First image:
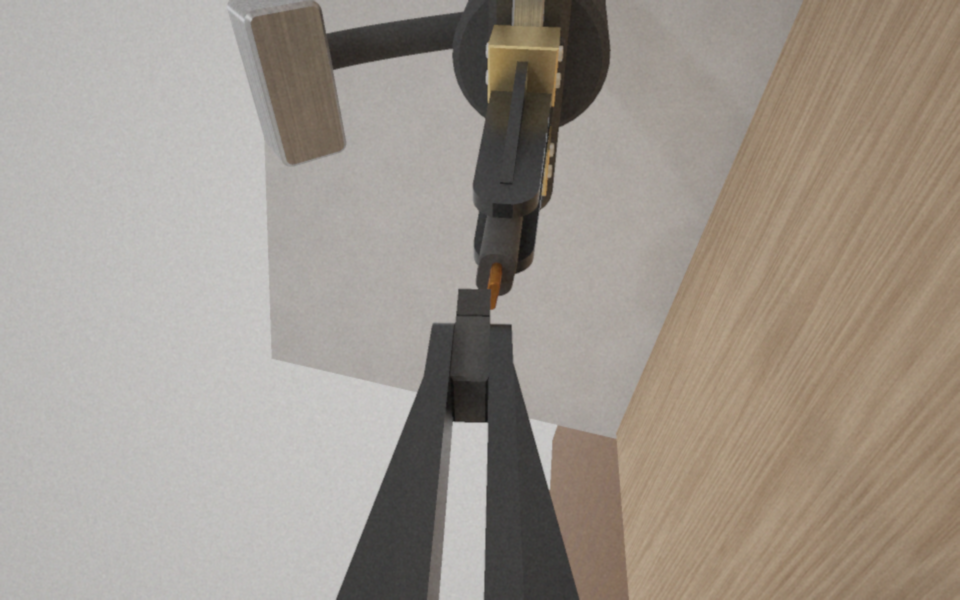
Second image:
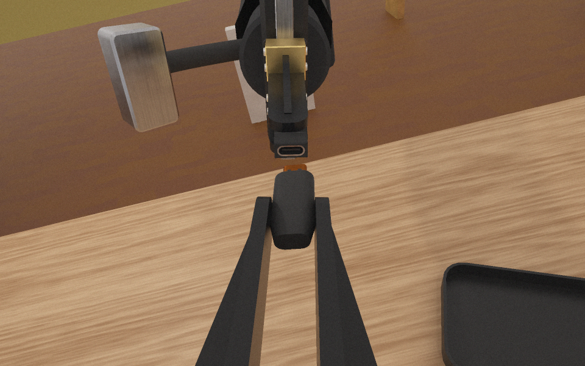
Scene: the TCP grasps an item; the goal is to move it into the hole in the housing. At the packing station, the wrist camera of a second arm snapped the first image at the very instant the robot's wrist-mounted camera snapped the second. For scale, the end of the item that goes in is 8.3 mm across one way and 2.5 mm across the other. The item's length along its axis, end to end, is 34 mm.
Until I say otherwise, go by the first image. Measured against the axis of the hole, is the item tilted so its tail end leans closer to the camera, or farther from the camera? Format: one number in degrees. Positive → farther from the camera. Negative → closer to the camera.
-4
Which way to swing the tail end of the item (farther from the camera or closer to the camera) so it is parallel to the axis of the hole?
Farther
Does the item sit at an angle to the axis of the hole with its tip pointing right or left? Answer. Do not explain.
Left
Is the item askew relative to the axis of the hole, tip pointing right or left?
Left
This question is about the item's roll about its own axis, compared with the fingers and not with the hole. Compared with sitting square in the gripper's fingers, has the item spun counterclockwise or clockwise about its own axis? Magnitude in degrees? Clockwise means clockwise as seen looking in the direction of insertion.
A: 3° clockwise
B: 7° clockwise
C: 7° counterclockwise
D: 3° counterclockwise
C
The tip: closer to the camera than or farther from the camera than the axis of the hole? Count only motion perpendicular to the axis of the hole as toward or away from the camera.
Farther
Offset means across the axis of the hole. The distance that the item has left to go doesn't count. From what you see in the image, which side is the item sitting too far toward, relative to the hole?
The right
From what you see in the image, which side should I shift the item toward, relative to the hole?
The left
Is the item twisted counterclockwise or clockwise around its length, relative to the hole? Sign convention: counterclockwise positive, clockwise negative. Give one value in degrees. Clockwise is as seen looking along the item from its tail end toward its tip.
7
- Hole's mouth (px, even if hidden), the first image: (474, 310)
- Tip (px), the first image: (491, 297)
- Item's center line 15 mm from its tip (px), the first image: (498, 253)
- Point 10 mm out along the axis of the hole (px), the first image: (476, 280)
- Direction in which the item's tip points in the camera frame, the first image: [-0.12, 0.69, -0.71]
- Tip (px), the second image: (295, 167)
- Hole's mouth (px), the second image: (291, 150)
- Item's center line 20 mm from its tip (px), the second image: (293, 206)
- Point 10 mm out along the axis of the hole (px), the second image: (291, 165)
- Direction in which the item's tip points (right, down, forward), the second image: [0.03, -0.65, 0.76]
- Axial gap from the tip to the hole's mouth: 5.8 mm
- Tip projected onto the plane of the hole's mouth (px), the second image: (294, 158)
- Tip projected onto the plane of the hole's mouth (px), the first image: (491, 315)
